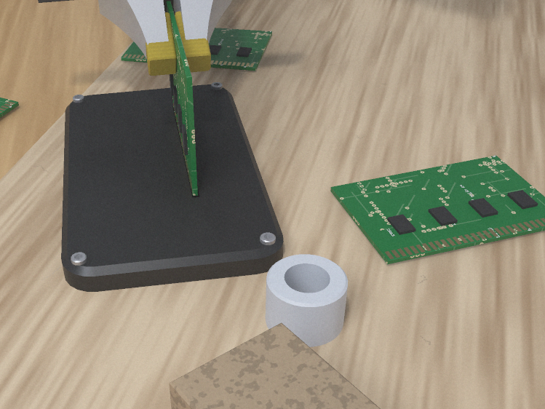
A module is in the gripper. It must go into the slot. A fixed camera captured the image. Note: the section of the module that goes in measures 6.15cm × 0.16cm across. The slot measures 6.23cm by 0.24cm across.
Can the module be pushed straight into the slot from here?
Yes. It's lined up and straight, so guide it straight in.
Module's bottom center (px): [184, 147]
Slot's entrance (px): [185, 147]
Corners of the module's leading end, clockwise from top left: [173, 108], [177, 107], [197, 193], [192, 194]
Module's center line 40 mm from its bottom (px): [177, 37]
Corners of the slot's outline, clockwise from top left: [172, 107], [178, 106], [199, 196], [192, 197]
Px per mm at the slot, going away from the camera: 1.5
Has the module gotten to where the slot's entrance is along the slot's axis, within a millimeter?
Yes
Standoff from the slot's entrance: 0.2 mm
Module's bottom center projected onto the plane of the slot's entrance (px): [184, 147]
